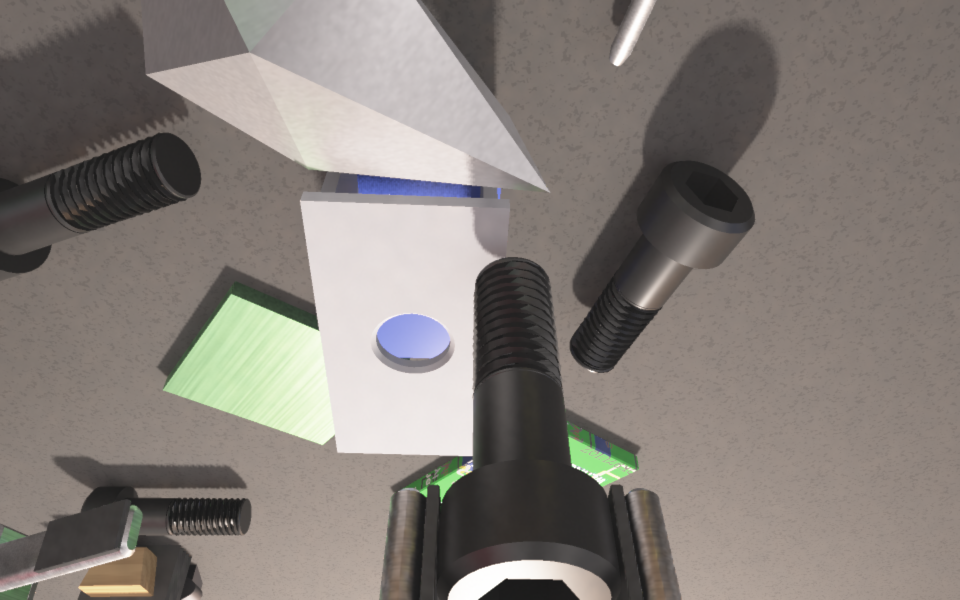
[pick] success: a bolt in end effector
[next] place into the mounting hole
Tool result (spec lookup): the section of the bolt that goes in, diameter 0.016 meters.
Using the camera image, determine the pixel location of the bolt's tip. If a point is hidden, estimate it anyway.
(512, 285)
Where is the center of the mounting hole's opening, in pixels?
(412, 344)
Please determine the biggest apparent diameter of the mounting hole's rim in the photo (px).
75 px
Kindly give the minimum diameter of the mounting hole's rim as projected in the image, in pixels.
53 px
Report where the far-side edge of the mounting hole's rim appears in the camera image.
(413, 370)
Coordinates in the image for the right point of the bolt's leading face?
(547, 286)
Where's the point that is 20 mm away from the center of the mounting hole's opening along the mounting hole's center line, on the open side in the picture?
(405, 411)
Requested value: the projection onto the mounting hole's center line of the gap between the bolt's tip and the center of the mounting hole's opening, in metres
0.0049 m
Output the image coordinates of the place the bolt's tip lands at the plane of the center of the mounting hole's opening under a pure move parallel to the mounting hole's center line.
(511, 270)
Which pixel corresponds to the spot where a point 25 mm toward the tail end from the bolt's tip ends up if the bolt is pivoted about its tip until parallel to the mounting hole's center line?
(517, 374)
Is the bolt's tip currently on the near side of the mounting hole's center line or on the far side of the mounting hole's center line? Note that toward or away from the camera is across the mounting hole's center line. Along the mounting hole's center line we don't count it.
near side
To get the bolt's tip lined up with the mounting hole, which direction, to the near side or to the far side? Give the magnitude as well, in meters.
far side, 0.0227 m
